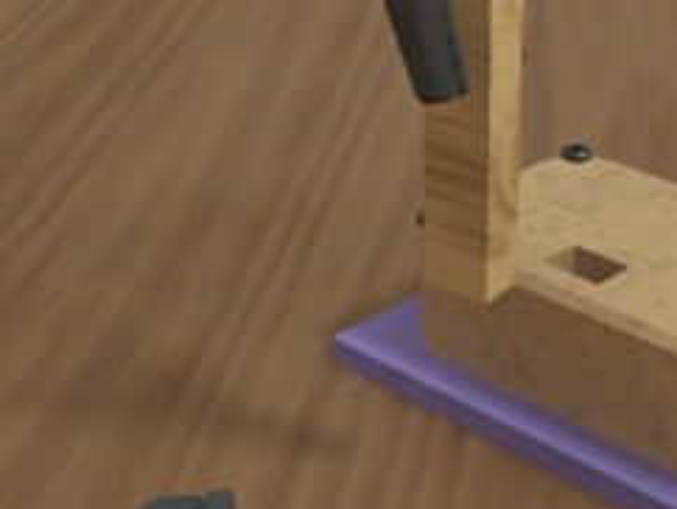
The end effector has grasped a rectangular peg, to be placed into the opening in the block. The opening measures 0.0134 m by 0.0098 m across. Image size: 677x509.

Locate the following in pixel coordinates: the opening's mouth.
(585, 264)
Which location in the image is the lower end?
(469, 285)
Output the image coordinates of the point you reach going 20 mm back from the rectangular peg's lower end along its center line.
(471, 177)
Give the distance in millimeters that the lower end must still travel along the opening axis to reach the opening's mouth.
9.4 mm
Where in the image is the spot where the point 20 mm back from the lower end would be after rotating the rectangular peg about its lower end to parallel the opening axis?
(471, 177)
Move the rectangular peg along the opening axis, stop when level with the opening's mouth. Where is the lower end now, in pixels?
(469, 333)
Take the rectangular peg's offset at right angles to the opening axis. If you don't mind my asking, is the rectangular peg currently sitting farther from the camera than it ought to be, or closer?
closer
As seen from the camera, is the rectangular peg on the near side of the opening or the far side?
near
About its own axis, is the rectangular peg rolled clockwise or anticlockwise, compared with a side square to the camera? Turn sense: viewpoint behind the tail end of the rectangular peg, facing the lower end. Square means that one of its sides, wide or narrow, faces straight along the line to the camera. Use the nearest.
clockwise
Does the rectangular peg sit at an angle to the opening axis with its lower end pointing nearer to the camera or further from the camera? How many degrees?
0°
